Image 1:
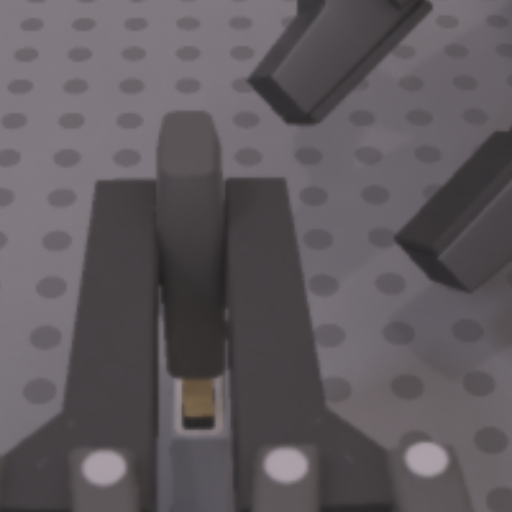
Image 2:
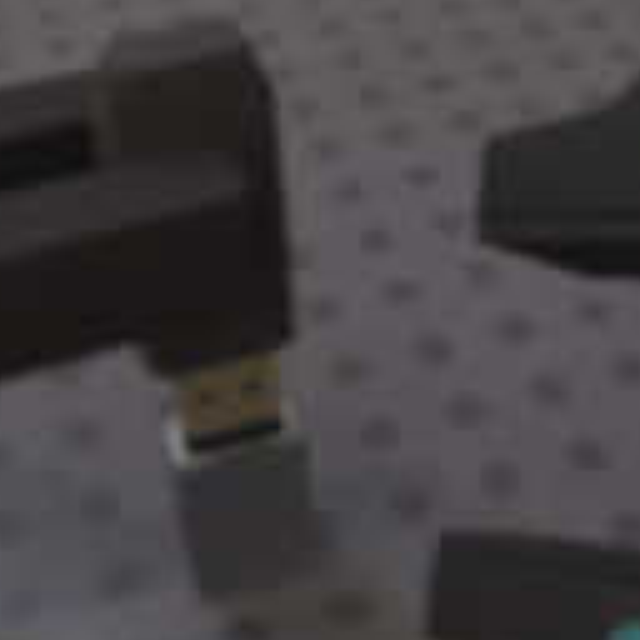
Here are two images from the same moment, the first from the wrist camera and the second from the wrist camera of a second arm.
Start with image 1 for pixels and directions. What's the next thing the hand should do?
It's lined up and straight, so guide it straight in.
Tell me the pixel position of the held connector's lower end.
(198, 387)
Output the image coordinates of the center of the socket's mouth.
(198, 398)
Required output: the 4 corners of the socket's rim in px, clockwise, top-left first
(181, 369), (213, 368), (215, 429), (182, 429)
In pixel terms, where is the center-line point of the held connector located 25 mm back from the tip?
(193, 278)
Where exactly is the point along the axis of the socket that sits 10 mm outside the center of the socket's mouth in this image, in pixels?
(197, 357)
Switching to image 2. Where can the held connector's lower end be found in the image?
(228, 413)
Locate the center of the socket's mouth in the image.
(232, 429)
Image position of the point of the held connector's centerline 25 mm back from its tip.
(204, 251)
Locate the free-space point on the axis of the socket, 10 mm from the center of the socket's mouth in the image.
(225, 372)
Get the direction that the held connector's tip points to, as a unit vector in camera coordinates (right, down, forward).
[0.05, 0.67, 0.74]
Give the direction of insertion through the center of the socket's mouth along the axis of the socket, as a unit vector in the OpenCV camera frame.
[0.03, 0.66, 0.75]
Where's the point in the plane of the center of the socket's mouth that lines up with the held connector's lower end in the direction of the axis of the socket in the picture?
(230, 430)
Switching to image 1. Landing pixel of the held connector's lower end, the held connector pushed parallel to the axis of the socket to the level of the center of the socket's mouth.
(198, 399)
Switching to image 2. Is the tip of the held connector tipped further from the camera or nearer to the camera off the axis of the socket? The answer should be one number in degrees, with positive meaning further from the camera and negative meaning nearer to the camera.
-0.9
